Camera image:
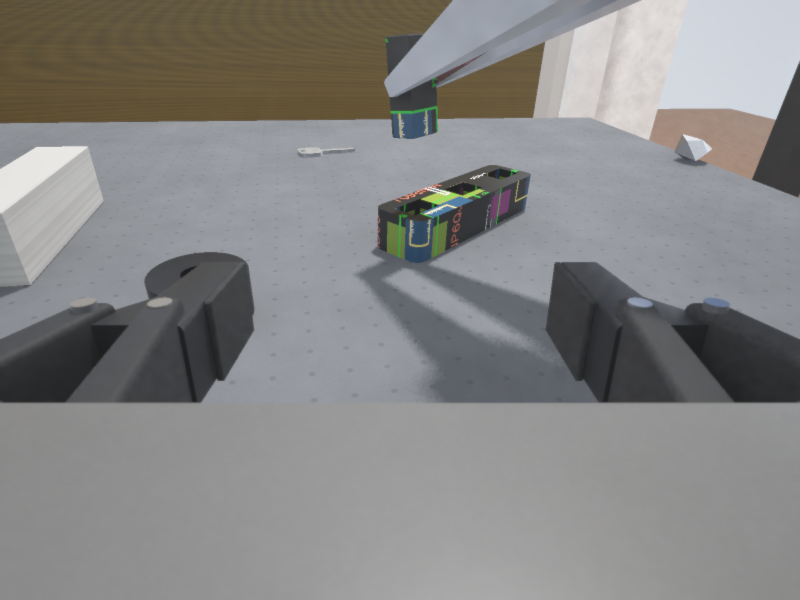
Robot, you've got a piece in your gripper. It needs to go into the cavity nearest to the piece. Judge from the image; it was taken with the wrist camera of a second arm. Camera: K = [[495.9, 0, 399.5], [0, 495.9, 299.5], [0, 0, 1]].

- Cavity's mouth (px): [417, 206]
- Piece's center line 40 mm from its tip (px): [410, 41]
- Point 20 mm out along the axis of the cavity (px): [419, 168]
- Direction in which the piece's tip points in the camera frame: [0.07, 0.89, 0.45]
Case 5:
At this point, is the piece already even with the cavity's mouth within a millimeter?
No
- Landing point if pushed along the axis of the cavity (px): [412, 207]
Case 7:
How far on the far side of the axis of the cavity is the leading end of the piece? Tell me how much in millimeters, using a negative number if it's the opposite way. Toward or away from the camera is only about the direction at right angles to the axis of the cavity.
-1
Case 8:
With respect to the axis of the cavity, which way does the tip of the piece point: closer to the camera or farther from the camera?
Closer
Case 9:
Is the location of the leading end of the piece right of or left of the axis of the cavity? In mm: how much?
Left, 3 mm
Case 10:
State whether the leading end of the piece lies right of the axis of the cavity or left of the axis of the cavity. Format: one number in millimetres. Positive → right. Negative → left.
-3
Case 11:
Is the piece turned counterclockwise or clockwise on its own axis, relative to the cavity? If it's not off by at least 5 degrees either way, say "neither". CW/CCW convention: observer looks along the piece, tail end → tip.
neither
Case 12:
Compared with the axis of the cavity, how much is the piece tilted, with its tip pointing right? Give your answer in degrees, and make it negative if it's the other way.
+6
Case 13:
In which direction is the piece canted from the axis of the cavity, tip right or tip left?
Right
